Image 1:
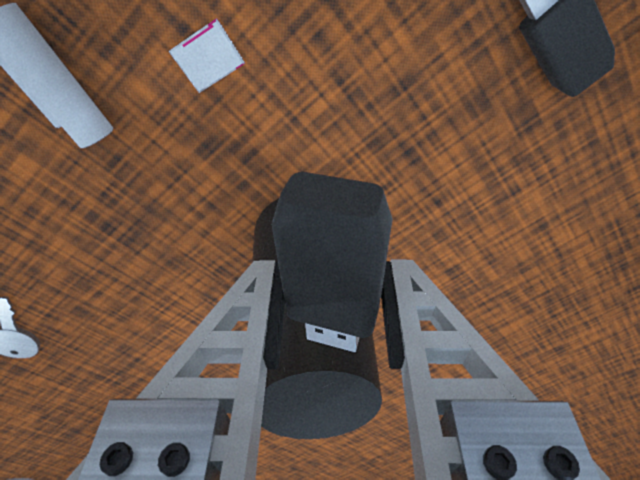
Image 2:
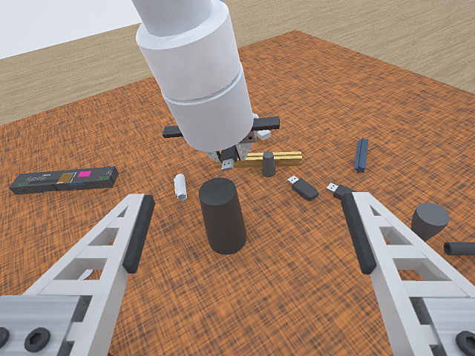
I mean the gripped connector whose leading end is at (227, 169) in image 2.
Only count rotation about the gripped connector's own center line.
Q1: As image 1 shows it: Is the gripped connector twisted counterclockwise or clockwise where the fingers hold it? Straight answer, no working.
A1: clockwise
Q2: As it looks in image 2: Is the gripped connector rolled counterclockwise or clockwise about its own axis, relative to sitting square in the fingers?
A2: counterclockwise
